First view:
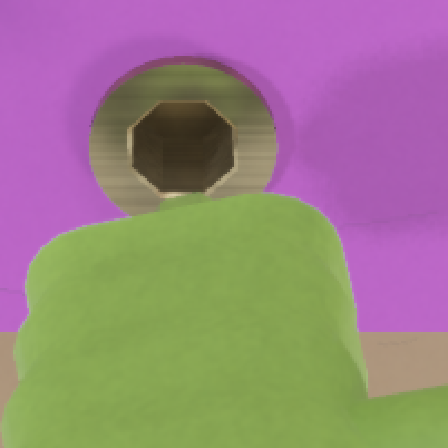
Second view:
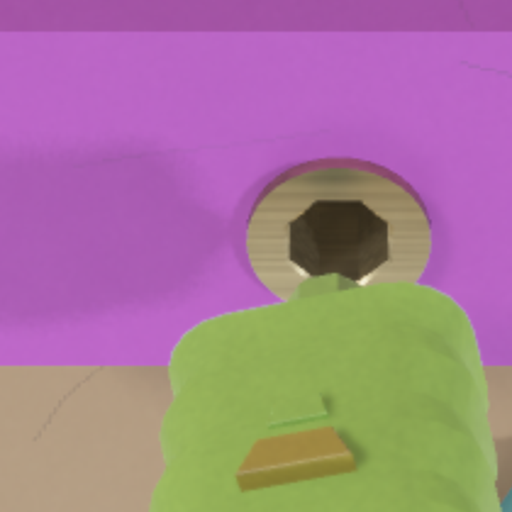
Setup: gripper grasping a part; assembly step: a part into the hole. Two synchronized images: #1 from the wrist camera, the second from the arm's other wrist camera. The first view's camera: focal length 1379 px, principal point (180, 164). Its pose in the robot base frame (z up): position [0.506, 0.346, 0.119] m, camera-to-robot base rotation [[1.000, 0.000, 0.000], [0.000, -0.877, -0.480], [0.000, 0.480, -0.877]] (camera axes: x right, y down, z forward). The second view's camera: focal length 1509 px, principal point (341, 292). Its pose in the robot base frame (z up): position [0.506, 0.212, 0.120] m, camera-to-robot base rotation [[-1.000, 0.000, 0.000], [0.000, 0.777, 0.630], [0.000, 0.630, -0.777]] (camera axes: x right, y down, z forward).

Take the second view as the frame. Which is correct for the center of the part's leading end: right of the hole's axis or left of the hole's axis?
Left
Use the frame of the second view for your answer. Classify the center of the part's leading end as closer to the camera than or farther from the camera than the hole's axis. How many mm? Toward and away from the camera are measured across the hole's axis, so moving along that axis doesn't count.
Closer, 1 mm
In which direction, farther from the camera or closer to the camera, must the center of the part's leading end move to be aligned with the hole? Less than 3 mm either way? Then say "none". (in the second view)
none
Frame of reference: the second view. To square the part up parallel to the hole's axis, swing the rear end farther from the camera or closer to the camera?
Farther
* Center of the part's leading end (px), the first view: (191, 226)
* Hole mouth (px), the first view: (183, 150)
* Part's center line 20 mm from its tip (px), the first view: (192, 394)
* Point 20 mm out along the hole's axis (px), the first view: (183, 280)
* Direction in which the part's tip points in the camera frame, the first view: [0.01, -0.52, 0.85]
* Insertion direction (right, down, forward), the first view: [0.00, -0.48, 0.88]
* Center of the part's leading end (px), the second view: (330, 305)
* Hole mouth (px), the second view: (338, 244)
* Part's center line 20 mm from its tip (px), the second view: (329, 475)
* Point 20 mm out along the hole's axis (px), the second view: (338, 403)
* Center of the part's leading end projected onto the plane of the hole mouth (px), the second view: (330, 230)
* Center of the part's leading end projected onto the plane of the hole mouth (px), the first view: (191, 165)
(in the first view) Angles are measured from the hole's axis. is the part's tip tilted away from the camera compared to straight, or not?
no
